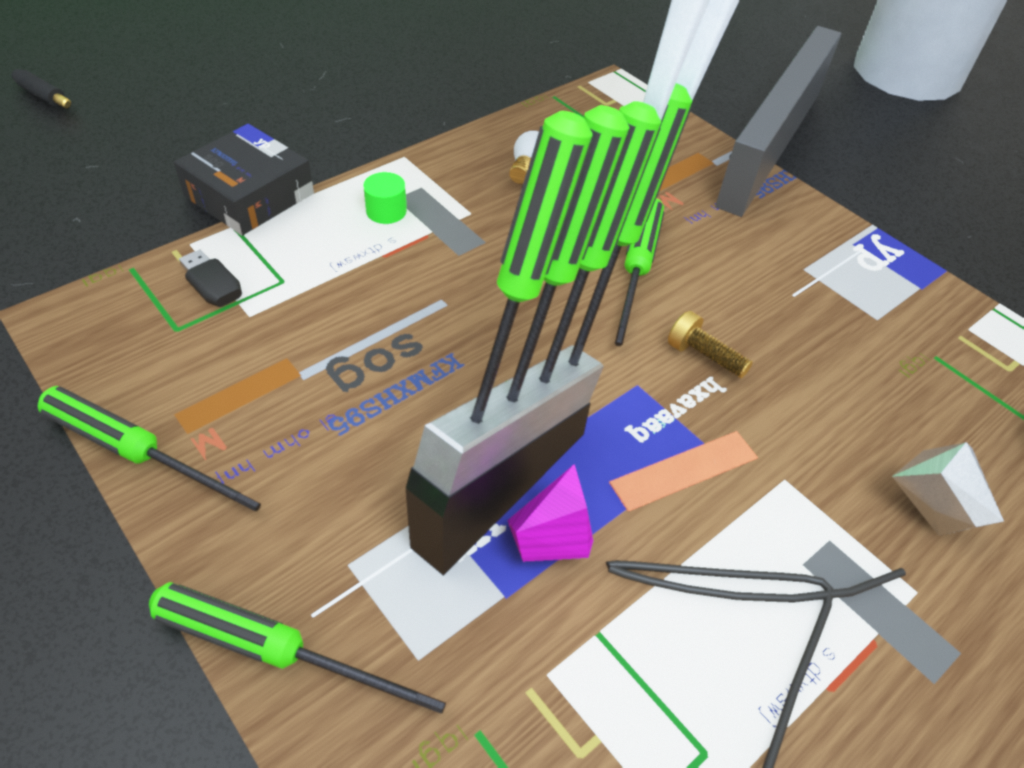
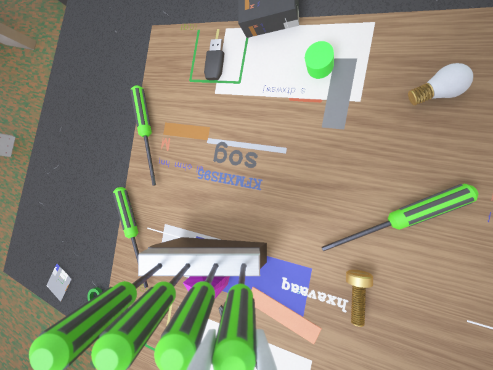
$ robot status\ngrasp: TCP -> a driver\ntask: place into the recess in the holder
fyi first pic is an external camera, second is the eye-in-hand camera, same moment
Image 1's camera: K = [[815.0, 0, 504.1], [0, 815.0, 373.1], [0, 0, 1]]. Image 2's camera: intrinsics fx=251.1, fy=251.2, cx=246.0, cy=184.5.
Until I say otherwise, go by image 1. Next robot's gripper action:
It's lined up and straight, so slide it straight in.

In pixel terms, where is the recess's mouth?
[573, 362]

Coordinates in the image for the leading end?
[573, 362]

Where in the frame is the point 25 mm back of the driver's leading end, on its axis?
[592, 309]

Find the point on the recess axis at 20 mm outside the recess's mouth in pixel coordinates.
[589, 321]

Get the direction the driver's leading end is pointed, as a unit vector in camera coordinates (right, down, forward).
[-0.25, 0.80, 0.55]

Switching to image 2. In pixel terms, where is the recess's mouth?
[243, 266]

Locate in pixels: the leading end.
[243, 266]

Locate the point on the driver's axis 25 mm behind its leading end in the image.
[242, 276]

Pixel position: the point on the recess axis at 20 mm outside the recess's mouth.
[243, 274]

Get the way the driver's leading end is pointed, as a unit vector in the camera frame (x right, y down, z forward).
[0.01, 0.05, 1.00]

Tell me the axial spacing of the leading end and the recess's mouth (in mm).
0.2

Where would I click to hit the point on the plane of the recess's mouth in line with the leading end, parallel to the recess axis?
[243, 265]

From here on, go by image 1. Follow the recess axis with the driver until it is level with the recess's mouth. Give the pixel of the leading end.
[572, 363]

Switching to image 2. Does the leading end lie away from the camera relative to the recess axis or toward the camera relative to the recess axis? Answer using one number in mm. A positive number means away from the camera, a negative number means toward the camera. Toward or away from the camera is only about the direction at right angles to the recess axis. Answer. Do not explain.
-0.1
